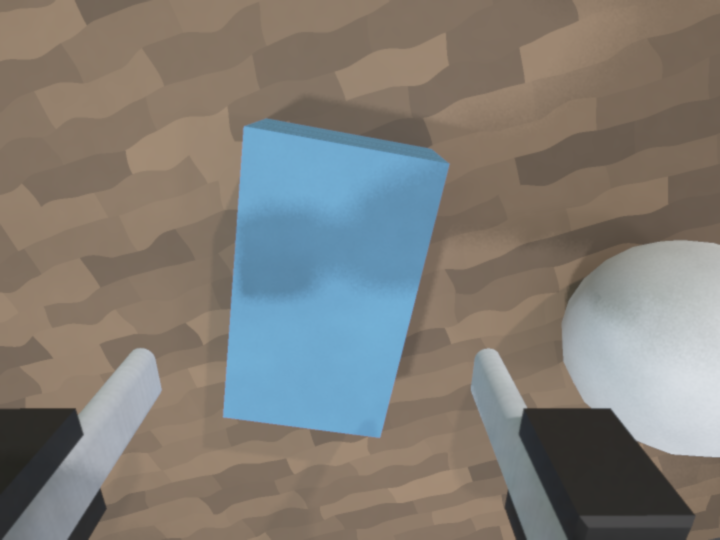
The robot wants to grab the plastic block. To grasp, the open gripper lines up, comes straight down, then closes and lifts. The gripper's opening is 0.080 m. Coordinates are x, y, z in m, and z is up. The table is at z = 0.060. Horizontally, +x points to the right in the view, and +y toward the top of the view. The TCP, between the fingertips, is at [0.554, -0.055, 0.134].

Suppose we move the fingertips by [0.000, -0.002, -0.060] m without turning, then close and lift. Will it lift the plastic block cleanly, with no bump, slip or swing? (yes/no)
yes
